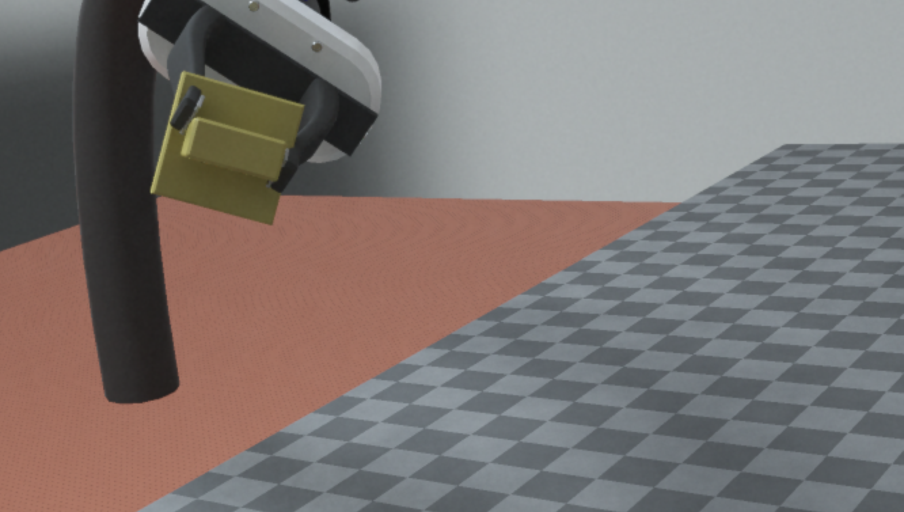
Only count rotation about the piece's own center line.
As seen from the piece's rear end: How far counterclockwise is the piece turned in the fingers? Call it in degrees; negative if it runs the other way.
-17
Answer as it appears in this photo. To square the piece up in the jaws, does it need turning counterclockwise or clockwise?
clockwise
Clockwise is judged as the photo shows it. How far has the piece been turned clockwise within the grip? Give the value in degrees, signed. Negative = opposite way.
-17
